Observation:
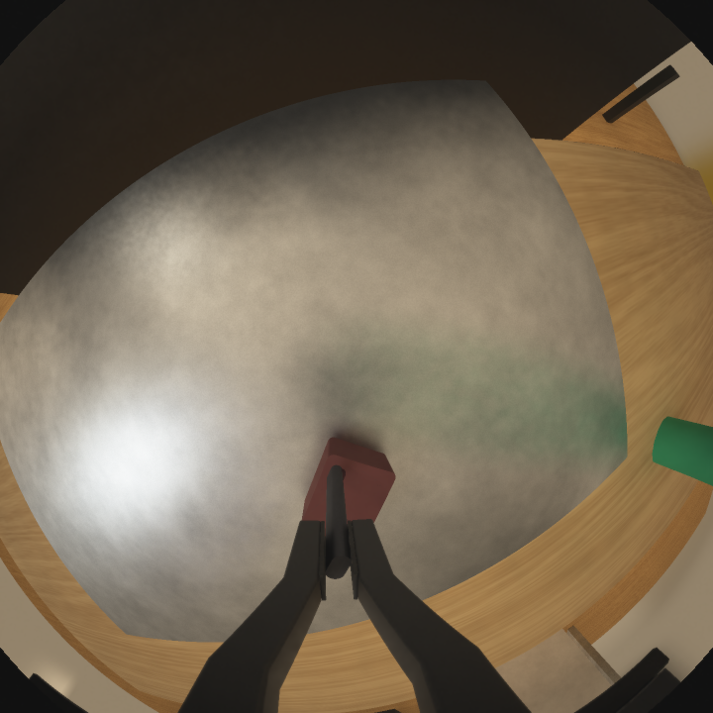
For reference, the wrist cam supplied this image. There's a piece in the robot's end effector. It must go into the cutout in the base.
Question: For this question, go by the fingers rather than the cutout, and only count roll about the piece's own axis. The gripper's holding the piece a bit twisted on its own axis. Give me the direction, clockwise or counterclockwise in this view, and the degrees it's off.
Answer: Clockwise, 23°
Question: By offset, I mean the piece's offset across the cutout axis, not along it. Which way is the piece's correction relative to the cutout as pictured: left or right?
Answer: Right
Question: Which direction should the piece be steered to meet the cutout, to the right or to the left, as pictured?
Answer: It should be steered to the right.
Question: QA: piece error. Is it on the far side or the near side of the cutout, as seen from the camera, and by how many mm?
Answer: Near side, 5.2 mm
